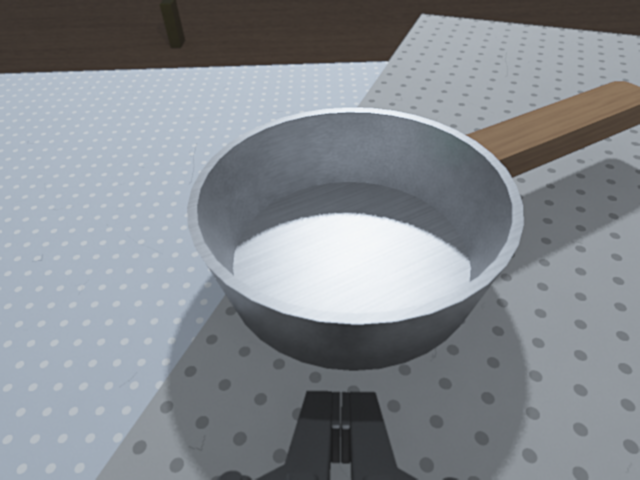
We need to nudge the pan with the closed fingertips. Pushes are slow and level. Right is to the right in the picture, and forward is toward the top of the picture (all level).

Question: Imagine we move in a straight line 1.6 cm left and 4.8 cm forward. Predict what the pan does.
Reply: It slides, and turns clockwise by about 20° (seen from above).
